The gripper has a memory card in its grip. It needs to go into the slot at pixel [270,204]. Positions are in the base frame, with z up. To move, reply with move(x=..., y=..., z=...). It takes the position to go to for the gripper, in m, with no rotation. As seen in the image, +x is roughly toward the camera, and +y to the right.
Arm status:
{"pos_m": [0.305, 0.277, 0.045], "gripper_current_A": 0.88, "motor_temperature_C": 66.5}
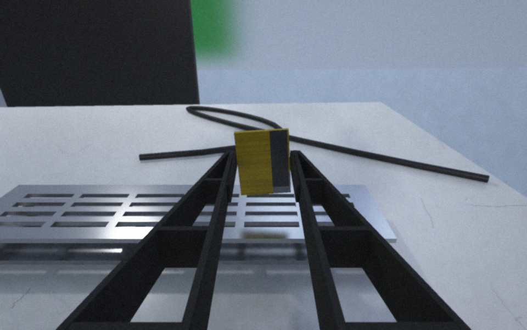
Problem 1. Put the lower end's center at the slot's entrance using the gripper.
move(x=0.297, y=0.280, z=0.033)

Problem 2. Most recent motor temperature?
66.5 C
